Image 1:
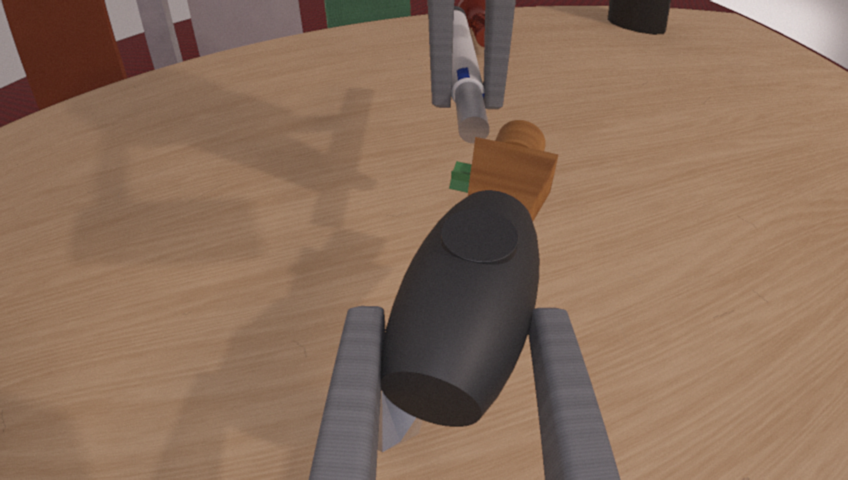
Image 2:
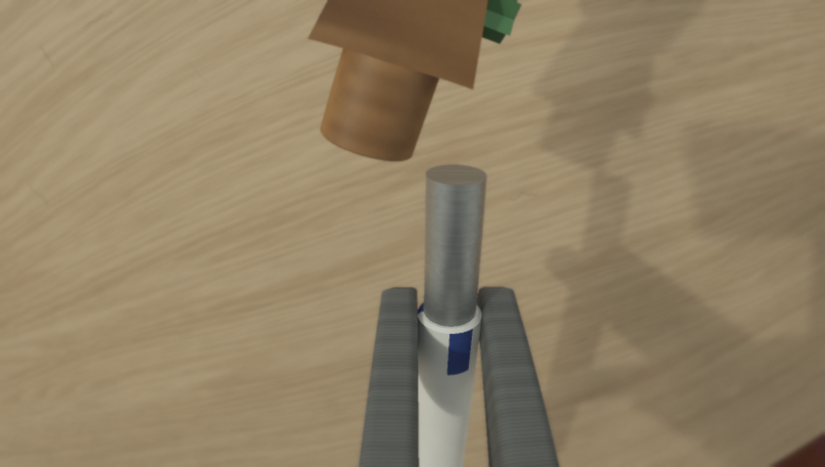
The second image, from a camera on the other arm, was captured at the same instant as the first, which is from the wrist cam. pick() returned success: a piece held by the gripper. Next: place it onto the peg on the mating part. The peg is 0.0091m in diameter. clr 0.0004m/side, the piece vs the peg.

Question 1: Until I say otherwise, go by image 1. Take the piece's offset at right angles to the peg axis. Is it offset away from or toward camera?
Away

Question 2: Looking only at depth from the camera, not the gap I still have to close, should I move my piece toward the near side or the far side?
Toward the near side.

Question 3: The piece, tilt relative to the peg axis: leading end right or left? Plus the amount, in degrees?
right, 18°
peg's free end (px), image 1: [474, 130]
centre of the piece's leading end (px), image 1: [521, 141]
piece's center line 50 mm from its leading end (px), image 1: [480, 262]
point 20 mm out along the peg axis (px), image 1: [480, 168]
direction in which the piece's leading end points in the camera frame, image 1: [0.32, -0.65, 0.68]
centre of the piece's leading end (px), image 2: [366, 142]
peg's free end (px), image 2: [456, 174]
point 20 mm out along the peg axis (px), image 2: [460, 38]
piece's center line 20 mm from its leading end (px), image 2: [409, 10]
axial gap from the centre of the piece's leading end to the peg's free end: 4.8 mm
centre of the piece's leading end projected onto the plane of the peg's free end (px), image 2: [367, 173]
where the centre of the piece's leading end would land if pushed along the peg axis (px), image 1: [518, 132]

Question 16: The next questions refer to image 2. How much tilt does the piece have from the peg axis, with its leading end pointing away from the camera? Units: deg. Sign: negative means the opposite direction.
-1
